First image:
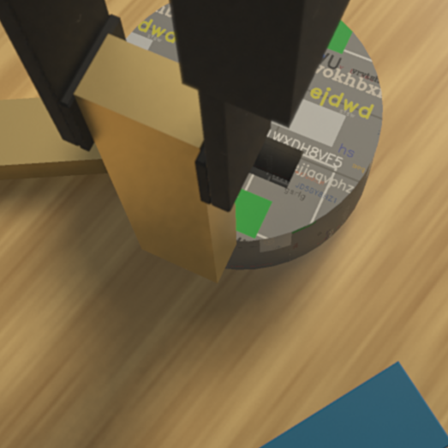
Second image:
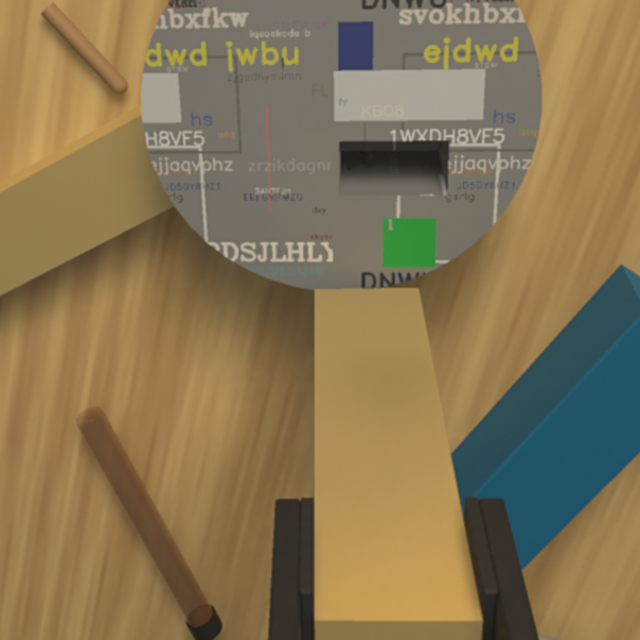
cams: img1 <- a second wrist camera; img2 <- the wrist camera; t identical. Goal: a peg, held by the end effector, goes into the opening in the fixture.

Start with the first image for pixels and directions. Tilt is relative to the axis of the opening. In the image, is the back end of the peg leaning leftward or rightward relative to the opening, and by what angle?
Rightward, 2°
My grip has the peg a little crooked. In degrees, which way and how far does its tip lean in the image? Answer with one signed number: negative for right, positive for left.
2°
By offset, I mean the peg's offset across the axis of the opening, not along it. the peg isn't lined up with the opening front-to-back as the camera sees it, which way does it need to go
back, away from the camera
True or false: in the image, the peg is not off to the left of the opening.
False
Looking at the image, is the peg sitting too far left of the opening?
Yes
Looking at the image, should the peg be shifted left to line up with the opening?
No
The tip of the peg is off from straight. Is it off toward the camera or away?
away
